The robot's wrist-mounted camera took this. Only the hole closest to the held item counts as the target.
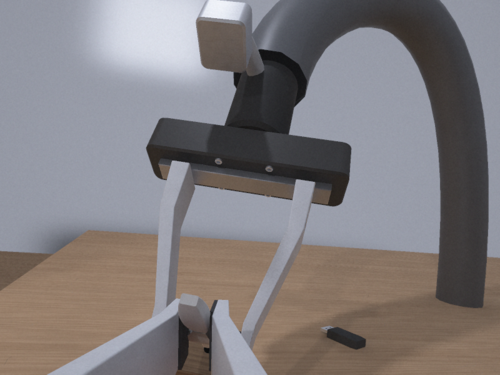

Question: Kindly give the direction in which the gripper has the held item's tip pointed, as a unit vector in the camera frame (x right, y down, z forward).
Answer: [0.02, 0.57, 0.82]

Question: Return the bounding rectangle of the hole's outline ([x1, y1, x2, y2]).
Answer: [204, 344, 214, 353]

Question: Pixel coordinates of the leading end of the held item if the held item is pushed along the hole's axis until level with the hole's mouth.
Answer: (209, 348)

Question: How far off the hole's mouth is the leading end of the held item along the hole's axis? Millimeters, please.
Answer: Unclear when looking along the axis: about 0 to 20 mm. A side view would help.

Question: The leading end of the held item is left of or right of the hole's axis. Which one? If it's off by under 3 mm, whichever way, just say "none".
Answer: none

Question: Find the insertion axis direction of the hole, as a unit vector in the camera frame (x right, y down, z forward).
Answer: [0.01, 0.57, 0.82]

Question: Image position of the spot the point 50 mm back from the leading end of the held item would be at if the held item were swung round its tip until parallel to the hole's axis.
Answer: (193, 310)

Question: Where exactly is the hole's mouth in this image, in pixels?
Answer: (209, 349)

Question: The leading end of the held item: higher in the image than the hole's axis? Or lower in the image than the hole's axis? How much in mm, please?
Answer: 0.0 mm

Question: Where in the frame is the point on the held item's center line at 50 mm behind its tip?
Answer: (193, 310)

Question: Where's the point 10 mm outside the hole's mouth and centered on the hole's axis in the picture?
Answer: (207, 344)

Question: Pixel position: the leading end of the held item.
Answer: (207, 343)

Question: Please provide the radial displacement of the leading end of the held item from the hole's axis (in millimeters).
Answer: 0.0 mm
